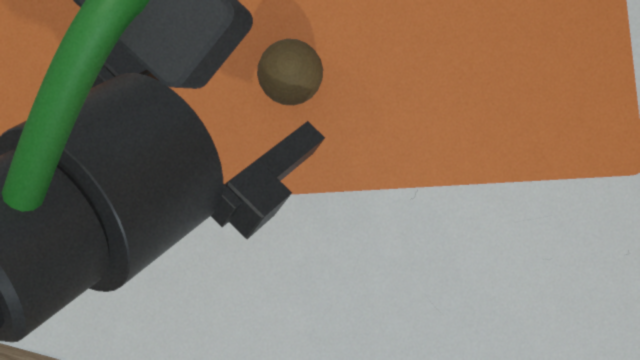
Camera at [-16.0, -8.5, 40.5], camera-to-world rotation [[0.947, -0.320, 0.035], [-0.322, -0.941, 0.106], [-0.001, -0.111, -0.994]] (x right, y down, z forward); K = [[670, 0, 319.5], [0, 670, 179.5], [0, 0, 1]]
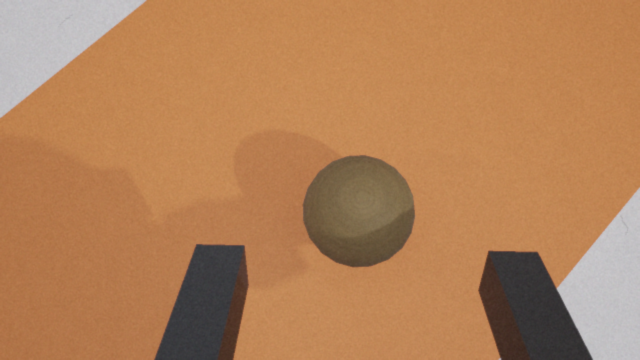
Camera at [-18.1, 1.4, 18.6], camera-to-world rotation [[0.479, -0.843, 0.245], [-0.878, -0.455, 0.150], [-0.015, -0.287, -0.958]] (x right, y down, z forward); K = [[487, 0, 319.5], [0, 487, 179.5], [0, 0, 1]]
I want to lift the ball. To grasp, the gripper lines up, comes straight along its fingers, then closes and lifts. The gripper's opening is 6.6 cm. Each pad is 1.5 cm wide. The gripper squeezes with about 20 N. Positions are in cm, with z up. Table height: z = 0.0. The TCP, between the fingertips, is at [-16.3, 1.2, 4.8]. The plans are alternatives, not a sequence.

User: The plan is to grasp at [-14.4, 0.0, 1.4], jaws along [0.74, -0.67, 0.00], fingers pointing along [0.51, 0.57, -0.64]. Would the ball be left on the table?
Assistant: Yes

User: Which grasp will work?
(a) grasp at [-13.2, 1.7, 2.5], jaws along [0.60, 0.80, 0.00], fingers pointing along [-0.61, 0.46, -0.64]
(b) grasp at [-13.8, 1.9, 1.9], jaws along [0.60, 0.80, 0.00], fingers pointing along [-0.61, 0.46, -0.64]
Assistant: (b)

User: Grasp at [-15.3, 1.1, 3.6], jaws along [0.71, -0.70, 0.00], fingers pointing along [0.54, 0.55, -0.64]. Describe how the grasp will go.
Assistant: The fingers miss it, and close on air.

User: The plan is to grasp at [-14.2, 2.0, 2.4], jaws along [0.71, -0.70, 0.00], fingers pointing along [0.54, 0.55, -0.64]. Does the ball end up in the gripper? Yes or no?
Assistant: Yes

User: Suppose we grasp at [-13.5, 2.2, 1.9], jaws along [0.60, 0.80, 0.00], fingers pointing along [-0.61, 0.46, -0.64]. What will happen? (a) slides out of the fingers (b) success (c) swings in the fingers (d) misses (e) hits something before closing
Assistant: b

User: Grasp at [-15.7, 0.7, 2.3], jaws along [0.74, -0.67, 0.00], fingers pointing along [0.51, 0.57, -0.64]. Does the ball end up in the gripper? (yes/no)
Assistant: no
